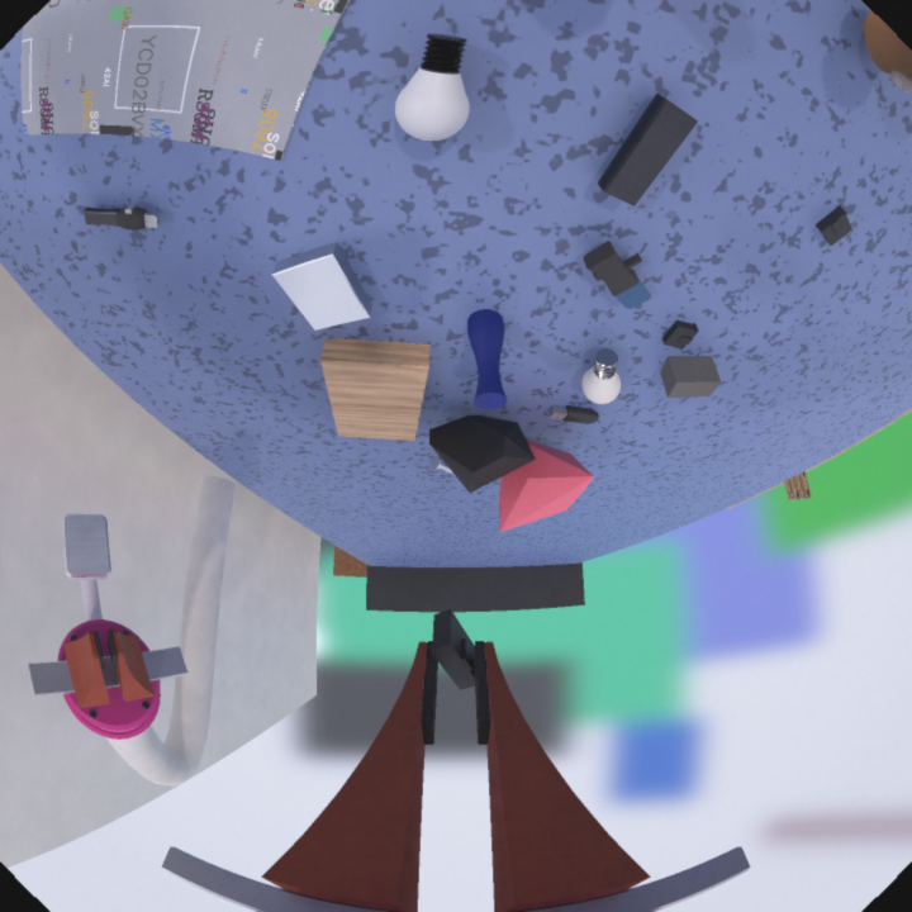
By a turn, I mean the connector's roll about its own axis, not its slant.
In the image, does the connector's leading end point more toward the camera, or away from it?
Away

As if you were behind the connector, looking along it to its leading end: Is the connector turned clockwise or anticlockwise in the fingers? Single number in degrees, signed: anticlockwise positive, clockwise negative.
+24
